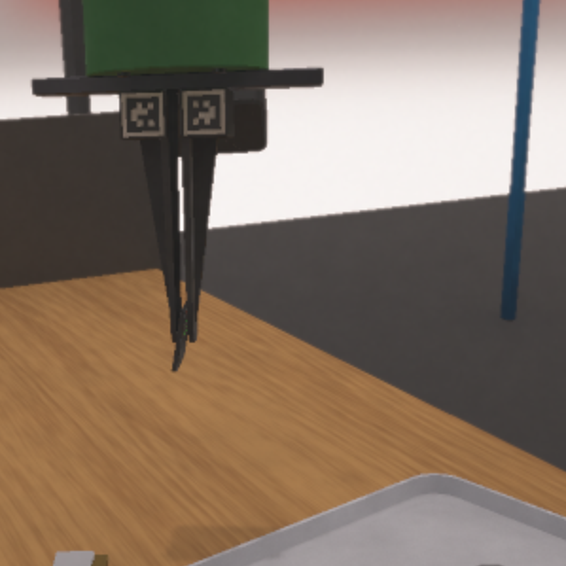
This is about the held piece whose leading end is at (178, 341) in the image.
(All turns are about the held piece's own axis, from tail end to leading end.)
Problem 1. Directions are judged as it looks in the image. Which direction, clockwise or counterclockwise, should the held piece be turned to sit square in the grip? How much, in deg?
Counterclockwise, 10.1 degrees
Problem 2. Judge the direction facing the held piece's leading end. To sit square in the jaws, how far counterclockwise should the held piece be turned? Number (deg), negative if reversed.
10.1
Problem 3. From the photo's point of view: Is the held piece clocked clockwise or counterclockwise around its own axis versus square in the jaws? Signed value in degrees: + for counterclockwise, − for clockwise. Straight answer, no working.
-10.1
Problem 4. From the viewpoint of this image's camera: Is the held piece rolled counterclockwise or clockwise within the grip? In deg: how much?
Clockwise, 10.1 degrees
